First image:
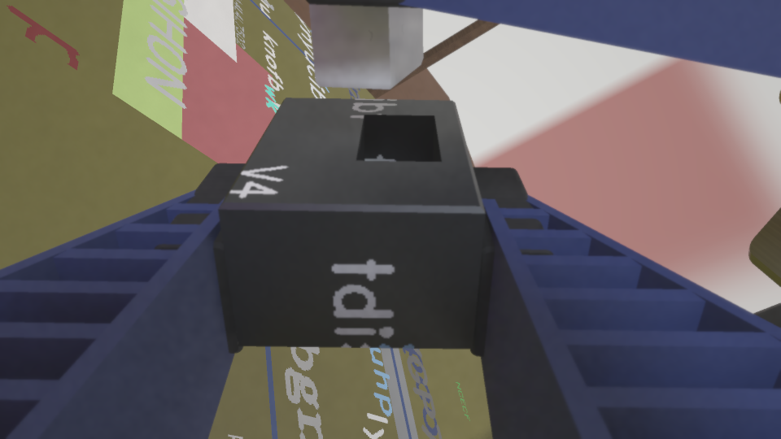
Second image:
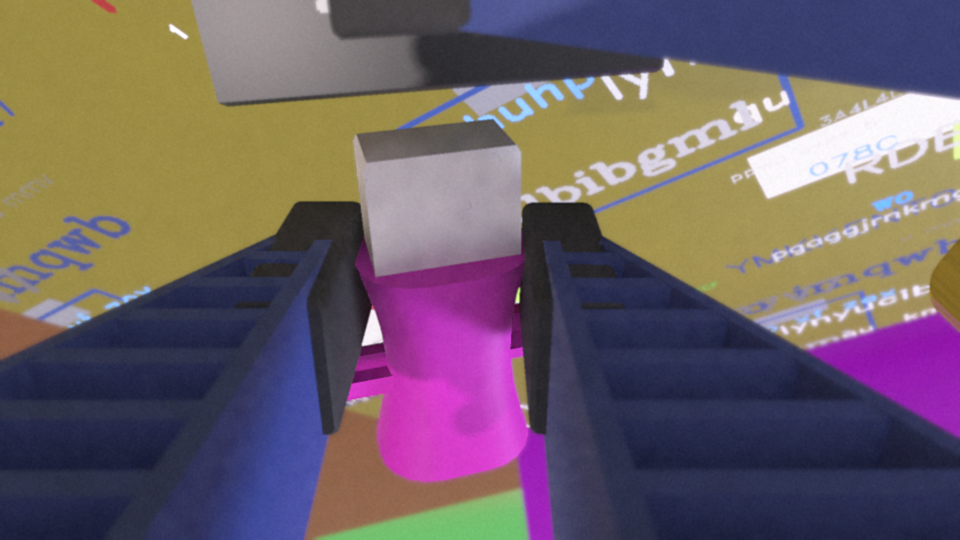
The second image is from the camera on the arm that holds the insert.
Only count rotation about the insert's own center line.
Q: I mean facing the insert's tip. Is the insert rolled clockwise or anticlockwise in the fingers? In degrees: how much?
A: Anticlockwise, 15 deg
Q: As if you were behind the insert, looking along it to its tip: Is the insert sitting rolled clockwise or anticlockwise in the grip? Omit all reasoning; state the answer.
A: Clockwise
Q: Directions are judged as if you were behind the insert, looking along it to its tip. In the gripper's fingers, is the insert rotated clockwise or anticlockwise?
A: Clockwise
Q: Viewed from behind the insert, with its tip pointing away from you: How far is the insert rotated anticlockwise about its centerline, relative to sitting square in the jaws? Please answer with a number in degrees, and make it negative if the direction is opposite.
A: -15
